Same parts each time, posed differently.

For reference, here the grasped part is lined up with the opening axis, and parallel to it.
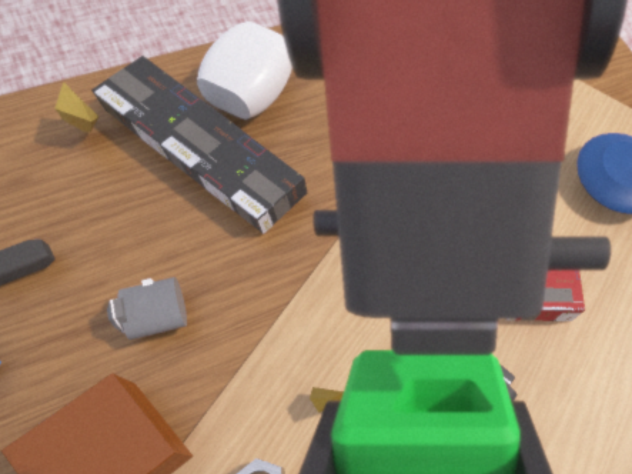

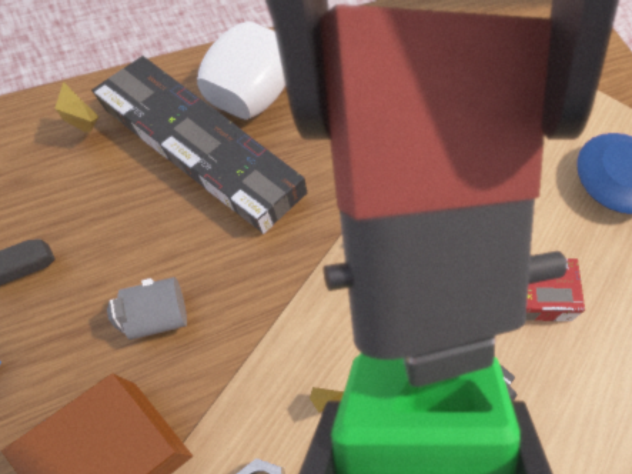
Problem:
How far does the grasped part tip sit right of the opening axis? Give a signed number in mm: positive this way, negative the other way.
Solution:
+0.1
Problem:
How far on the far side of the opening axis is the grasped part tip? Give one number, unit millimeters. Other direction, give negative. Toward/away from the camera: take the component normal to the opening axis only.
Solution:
+4.5
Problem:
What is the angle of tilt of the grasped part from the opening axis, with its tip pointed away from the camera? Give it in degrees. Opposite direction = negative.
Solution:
0
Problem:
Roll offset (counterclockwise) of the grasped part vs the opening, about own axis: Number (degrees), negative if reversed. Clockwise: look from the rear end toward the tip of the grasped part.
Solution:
+25
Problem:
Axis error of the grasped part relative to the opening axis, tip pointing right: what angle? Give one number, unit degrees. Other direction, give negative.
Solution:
+2

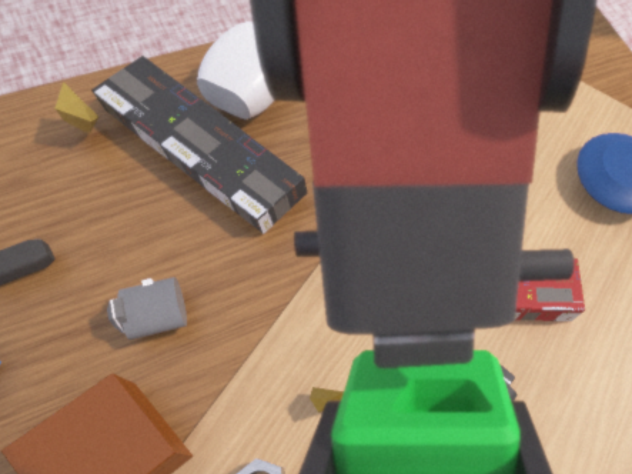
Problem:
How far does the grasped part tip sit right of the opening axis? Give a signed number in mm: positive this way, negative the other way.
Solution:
-4.0
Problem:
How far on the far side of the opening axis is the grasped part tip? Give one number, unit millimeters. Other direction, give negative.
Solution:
+2.2
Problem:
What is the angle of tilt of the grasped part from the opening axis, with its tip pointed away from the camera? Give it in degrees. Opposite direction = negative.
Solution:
0
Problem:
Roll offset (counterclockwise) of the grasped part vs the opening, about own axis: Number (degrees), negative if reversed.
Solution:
+8
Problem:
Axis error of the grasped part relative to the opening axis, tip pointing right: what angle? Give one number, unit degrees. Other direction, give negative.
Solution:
0

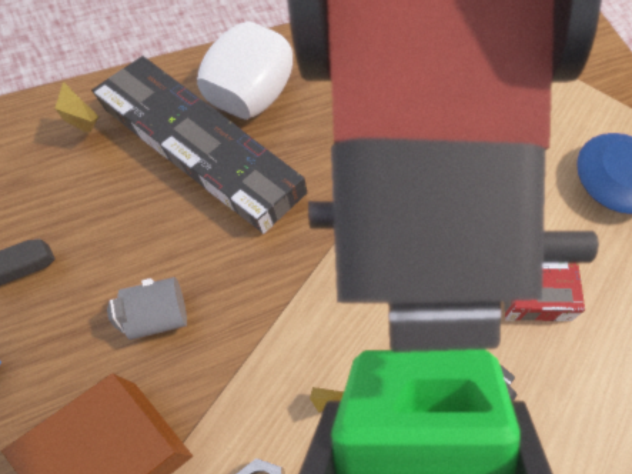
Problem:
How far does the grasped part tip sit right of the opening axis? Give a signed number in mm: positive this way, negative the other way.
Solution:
-0.3
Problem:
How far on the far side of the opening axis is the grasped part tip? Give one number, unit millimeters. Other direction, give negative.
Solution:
-5.5
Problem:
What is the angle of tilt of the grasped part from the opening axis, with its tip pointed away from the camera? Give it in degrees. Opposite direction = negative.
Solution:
-19
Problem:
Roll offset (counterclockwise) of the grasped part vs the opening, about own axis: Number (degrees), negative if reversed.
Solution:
+9
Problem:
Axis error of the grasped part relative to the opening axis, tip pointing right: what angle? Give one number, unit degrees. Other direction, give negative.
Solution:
+1

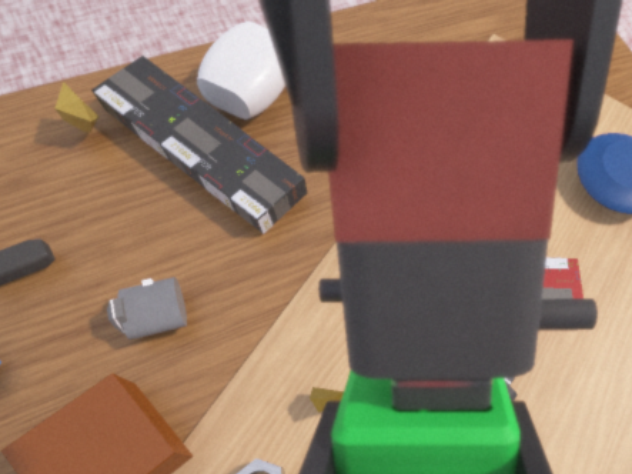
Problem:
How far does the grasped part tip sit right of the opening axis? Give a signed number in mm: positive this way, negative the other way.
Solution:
-0.1
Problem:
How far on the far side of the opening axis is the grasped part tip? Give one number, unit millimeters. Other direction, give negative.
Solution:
0.0
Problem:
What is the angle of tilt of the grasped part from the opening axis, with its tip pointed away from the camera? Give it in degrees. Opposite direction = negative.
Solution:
0
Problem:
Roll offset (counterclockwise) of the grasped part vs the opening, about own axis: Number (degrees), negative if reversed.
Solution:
0
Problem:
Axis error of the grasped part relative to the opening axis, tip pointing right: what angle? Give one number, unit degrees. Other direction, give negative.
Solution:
+1

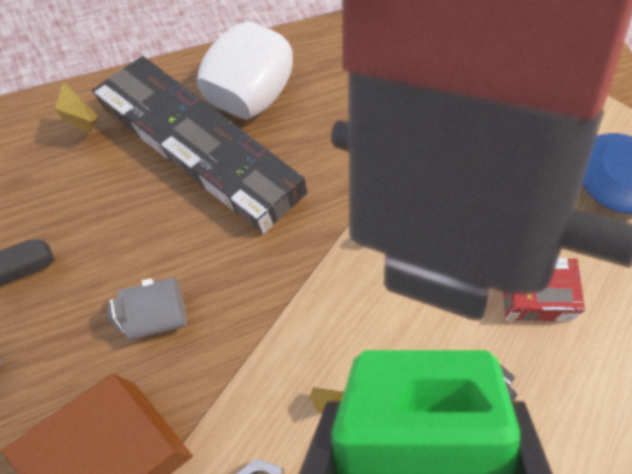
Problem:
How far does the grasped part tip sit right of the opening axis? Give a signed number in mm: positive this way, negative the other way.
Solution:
-0.3
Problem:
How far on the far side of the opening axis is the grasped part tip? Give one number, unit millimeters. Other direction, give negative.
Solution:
-0.2
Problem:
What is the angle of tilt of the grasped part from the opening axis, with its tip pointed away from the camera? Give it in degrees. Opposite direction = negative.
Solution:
+11
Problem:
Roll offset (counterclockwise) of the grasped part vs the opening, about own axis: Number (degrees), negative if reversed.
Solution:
-25
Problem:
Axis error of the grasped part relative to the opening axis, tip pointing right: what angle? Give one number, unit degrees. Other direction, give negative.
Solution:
-6

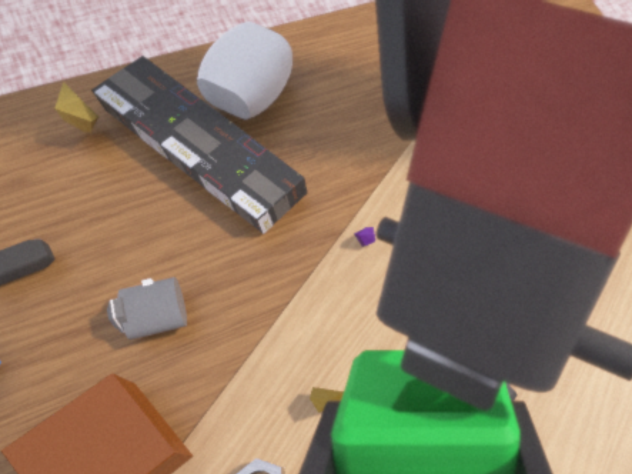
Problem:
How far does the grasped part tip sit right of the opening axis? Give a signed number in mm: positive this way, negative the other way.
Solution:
+1.9
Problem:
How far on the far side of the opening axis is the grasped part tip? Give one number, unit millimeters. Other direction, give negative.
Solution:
-2.0
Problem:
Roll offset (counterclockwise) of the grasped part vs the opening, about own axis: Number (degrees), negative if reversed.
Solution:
-23
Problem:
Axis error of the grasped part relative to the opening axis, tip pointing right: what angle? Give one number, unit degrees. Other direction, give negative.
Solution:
-16

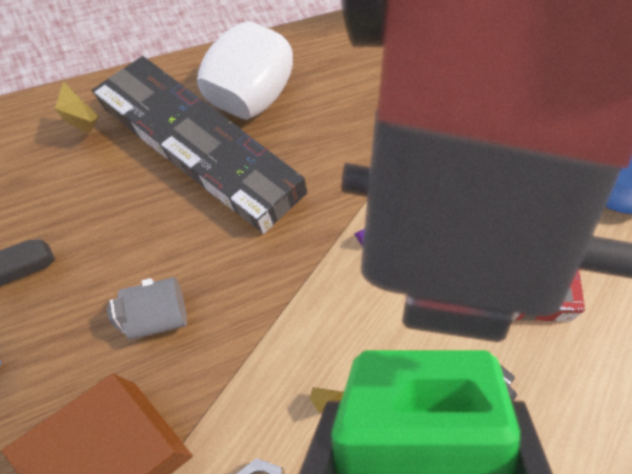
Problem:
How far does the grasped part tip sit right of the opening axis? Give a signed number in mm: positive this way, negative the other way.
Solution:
+1.8
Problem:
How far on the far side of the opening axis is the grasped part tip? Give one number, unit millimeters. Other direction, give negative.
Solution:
+0.2
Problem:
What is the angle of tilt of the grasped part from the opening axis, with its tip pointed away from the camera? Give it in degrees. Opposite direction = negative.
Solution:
+11
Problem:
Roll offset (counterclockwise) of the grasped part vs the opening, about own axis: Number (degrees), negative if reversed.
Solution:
0
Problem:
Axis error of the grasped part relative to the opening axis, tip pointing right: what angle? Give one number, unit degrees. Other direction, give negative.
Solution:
-11
